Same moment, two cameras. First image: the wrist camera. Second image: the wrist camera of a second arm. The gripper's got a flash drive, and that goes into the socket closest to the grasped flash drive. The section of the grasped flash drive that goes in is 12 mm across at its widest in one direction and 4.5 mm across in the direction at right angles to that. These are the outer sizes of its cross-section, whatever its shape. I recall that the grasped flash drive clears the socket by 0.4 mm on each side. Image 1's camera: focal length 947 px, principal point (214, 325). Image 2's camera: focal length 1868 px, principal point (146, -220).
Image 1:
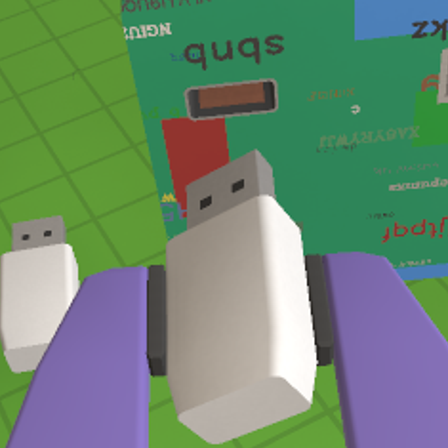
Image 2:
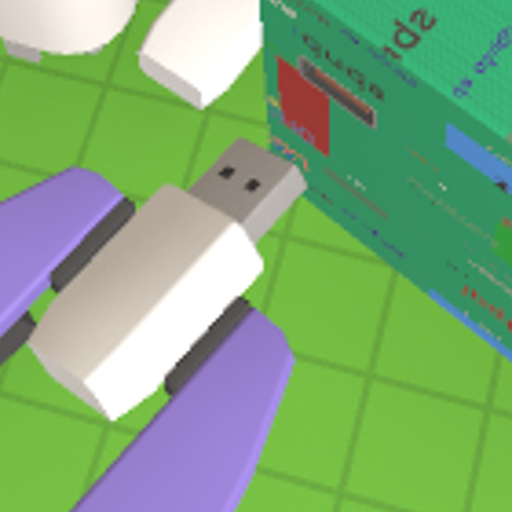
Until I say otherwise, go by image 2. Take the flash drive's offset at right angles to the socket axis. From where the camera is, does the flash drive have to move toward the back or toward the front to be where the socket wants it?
front
